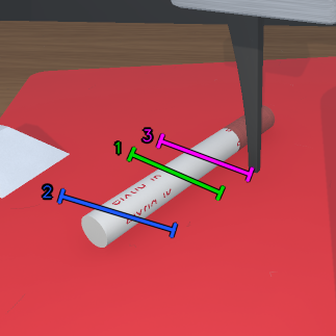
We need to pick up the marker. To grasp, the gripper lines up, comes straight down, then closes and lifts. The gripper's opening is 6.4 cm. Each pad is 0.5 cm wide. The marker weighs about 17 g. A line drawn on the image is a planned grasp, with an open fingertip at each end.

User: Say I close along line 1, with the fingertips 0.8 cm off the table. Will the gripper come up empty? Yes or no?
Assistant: No
